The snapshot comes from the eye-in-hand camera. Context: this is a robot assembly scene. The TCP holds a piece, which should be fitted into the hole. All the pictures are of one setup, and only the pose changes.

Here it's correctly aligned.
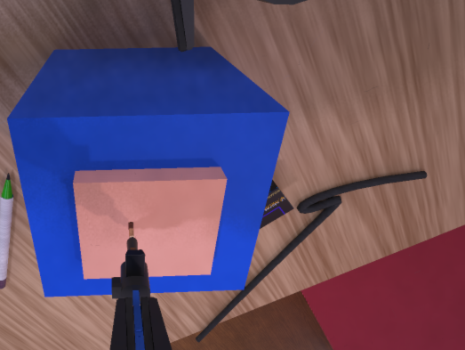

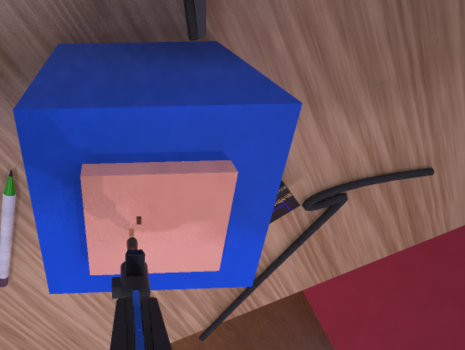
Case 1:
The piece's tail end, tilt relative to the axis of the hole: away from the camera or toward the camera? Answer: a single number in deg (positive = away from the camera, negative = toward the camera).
0.0
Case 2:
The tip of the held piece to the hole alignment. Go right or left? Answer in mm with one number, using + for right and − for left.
3.4
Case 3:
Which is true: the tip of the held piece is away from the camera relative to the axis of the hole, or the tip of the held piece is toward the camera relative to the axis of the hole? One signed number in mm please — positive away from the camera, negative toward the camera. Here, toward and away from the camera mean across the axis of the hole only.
3.5

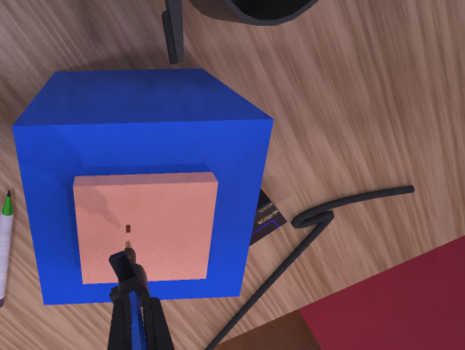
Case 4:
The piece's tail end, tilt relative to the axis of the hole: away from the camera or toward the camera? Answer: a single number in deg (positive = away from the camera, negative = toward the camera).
-5.0
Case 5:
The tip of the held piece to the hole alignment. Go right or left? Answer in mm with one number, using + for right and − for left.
0.2
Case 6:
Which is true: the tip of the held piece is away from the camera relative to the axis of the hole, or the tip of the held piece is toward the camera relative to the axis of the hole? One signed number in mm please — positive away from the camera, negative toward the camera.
1.5

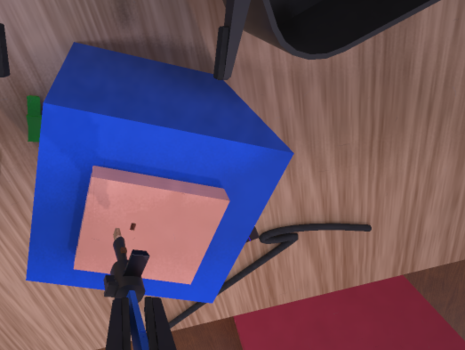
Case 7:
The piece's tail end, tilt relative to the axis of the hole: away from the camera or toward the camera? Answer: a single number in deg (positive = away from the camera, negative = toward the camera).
1.5
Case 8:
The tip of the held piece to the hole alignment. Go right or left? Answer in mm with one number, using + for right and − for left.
7.0
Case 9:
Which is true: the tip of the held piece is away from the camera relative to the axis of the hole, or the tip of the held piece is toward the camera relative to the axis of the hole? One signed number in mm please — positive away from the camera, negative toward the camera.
-6.6

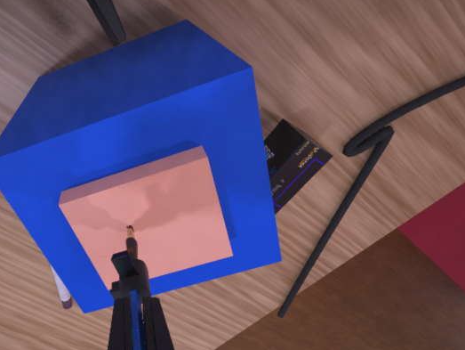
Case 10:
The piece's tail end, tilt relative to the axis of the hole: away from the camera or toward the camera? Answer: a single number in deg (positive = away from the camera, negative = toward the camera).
0.2
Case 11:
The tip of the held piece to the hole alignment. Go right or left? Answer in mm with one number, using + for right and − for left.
-0.1
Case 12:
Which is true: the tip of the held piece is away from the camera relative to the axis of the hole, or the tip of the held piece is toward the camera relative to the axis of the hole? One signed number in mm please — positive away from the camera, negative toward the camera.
0.0

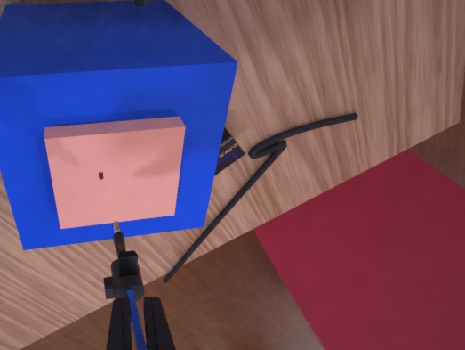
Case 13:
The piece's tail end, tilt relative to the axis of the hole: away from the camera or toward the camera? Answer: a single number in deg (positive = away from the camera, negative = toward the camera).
0.6
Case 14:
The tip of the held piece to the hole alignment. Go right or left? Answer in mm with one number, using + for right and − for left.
-2.2
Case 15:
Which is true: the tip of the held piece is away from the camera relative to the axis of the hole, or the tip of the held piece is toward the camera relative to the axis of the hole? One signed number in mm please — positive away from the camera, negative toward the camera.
3.7

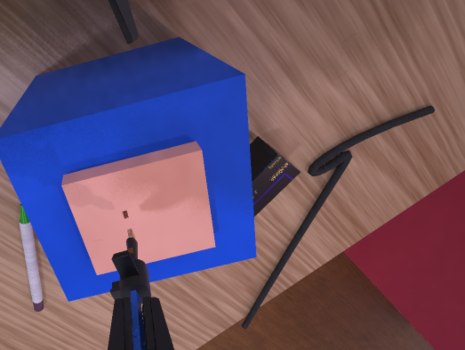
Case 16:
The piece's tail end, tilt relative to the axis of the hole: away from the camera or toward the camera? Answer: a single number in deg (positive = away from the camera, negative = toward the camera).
2.7
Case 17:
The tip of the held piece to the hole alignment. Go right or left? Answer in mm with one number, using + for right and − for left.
-1.4
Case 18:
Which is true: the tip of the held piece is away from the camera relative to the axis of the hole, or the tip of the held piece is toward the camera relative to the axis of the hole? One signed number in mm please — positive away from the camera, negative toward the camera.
-0.4

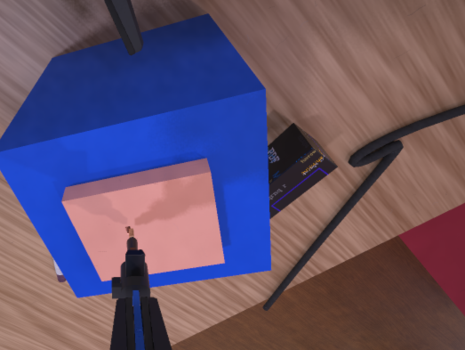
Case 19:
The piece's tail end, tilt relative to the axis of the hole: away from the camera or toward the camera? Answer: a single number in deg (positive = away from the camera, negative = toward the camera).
-4.8
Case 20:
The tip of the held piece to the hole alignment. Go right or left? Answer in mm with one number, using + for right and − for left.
-1.1
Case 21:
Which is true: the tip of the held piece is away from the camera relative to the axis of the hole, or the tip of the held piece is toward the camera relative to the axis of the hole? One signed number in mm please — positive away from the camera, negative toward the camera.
-3.7
